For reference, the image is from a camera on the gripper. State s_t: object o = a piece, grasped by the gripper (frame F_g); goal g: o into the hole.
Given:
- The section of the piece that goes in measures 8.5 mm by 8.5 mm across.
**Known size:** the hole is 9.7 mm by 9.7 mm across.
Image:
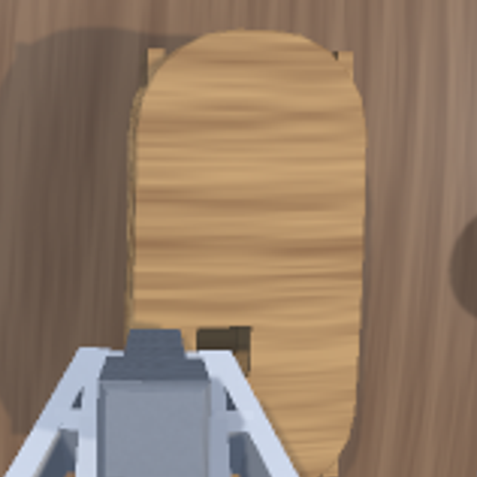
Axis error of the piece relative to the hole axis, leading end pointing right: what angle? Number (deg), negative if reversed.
1
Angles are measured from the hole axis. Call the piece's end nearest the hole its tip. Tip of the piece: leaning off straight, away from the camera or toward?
Away
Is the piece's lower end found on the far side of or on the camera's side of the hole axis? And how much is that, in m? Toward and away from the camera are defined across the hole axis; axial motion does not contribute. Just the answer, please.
camera's side, 0.005 m
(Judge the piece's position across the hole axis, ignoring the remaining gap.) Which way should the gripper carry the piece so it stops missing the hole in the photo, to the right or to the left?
It should carry it to the right.
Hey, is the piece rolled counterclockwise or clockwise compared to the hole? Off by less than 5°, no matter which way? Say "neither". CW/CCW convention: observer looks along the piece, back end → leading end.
neither
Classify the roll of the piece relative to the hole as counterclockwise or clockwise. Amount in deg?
0°
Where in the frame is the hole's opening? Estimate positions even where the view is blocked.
(223, 352)
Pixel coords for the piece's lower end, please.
(154, 352)
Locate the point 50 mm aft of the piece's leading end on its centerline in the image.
(153, 417)
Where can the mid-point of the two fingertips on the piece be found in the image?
(154, 369)
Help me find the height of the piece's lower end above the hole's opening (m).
0.003 m
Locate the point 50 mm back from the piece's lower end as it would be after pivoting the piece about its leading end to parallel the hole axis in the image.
(185, 472)
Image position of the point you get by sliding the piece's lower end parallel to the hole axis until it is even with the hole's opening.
(153, 348)
